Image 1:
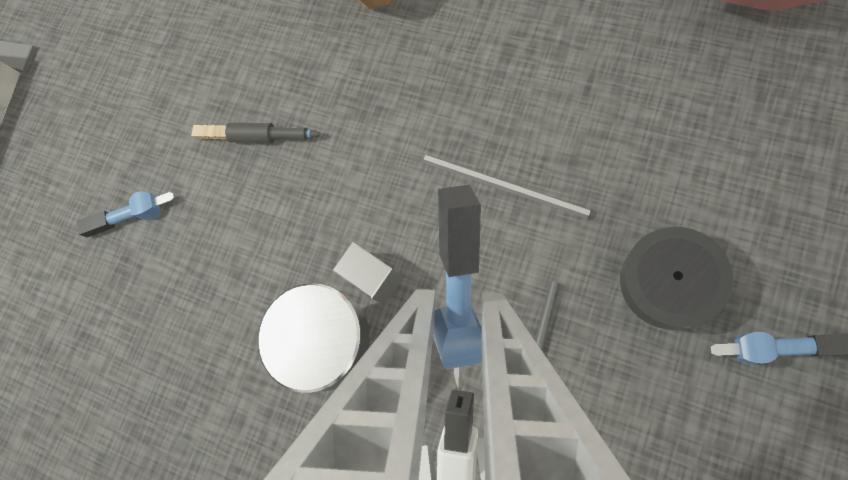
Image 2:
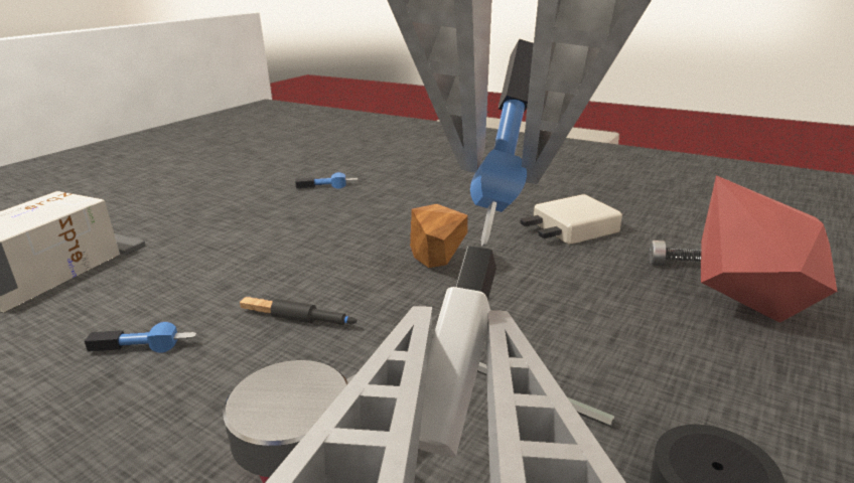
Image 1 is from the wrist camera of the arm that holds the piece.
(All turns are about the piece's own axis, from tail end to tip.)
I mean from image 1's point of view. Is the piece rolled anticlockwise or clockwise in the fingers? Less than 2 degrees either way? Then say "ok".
anticlockwise
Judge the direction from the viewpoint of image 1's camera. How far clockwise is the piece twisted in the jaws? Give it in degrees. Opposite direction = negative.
-16
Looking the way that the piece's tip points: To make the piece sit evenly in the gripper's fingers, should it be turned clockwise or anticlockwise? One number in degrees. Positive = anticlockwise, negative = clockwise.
-16
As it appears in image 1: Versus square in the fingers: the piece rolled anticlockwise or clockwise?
anticlockwise
